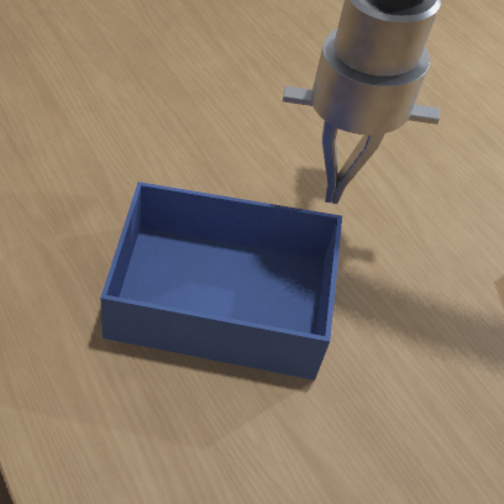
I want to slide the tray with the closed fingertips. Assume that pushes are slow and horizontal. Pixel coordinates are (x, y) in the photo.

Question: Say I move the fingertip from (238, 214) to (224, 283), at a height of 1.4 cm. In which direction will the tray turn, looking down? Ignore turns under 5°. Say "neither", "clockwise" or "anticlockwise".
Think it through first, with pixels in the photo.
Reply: In the photo, it goes mostly down.
The center of mass is at (221, 283).
The push's line passes through the center of mass.
Pushing down, through the center of mass, slides it with almost no turn.
Answer: neither
